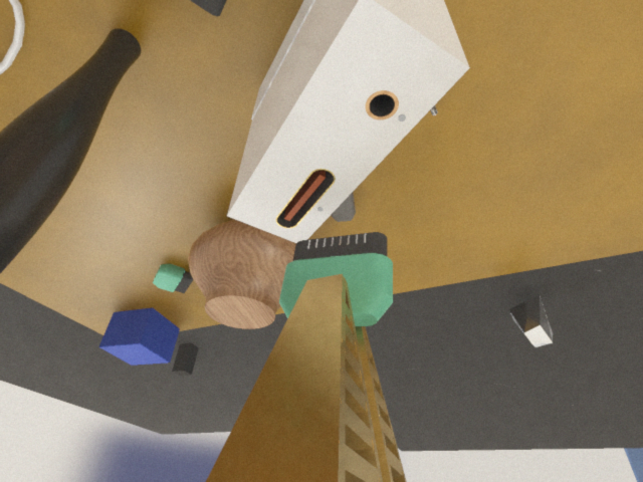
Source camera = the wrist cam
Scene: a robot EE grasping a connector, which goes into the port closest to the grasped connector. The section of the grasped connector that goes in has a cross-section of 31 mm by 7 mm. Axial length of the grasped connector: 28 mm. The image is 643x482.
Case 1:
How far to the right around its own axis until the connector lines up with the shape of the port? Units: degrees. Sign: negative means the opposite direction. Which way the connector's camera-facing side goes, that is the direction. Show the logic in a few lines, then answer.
Across its leading end, its midline runs from [297, 246] to [386, 237]
Matched to the port, that would run from [316, 262] to [367, 218]
So it's rolled about 41° to the right
Final answer: -41

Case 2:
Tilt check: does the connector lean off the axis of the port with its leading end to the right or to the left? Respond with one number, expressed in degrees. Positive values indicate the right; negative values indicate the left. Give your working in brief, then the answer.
Leading end at [340, 242]
10 mm back along its center line: [337, 267]
If it were straight, that would be at [339, 267]
The difference has a component of 2.2 px to the left
At about 3.19 px/mm, that's 2.2 / 3.19 = 0.7 mm
Its back end leans asin(0.7 / 10) = 4° that way, so its leading end points to the right
Final answer: 4

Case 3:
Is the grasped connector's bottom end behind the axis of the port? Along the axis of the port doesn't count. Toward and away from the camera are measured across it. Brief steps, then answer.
Leading end at [340, 242], port at [303, 201]
Gap along the axis ≈ 11.4 mm
Pushed straight in, it lands at [340, 216]
Its miss has a component of 13.1 px away from the viewer
Scale that way ≈ 2.0 px/mm
Offset = 13.1 / 2.0 = 6.6 mm
Final answer: Yes

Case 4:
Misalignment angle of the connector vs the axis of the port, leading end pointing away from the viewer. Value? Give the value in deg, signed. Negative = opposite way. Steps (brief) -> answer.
If it were straight, the connector would be seen about 52° from end-on
It's seen about 53° from end-on
Its back end leans 53 - 52 = 1° away from the viewer, so its leading end points toward the viewer
Final answer: -1

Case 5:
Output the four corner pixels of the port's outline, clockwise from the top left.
[317, 166], [338, 176], [292, 229], [273, 222]

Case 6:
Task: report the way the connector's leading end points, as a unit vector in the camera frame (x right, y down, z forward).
[0.13, -0.79, 0.60]
